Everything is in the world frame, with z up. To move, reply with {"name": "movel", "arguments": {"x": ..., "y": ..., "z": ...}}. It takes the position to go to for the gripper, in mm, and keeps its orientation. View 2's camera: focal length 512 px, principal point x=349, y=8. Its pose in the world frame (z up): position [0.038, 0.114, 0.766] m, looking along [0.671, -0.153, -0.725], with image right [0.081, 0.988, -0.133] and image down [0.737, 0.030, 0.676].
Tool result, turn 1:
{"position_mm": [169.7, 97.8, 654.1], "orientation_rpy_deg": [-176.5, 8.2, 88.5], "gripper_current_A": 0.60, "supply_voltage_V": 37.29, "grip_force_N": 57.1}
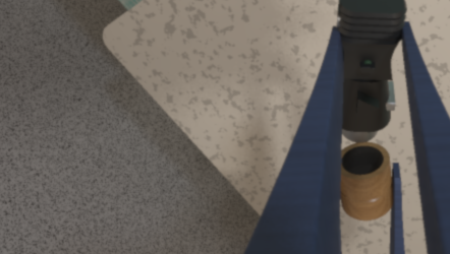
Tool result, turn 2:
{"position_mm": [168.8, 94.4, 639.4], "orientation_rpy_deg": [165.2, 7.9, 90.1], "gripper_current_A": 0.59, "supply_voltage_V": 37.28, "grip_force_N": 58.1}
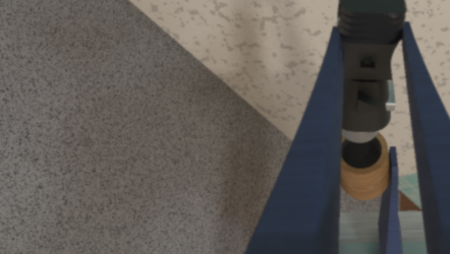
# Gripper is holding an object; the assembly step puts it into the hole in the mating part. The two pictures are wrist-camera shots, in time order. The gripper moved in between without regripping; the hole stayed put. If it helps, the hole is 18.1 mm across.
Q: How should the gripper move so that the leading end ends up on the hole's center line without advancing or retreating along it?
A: {"name": "movel", "arguments": {"x": 168.8, "y": 94.3, "z": 639.5}}
